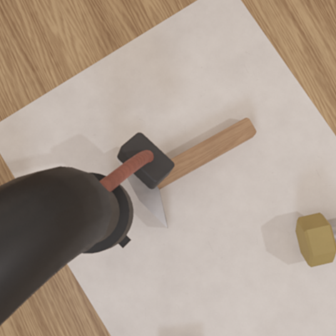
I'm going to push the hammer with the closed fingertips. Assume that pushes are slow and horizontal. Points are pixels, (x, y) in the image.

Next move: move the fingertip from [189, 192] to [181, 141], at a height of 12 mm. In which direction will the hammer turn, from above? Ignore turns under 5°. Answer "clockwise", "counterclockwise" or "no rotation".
counterclockwise
